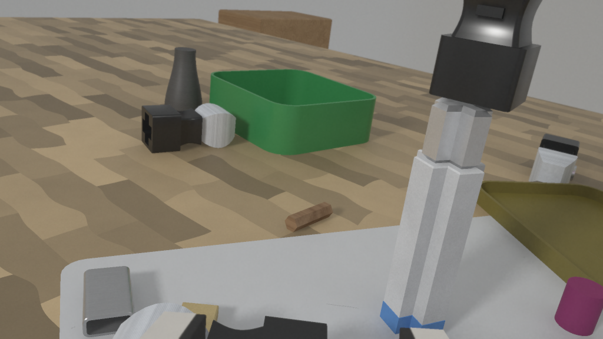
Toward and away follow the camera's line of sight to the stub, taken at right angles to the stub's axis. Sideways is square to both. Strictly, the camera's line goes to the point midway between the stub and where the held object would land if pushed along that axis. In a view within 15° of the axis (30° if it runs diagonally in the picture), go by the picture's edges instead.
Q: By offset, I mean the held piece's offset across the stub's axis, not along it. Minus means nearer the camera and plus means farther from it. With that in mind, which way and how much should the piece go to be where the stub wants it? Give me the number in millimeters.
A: -3.9 mm
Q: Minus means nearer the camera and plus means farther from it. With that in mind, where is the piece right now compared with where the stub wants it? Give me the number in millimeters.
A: +3.9 mm
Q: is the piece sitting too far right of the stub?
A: yes
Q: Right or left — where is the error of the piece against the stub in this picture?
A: Right
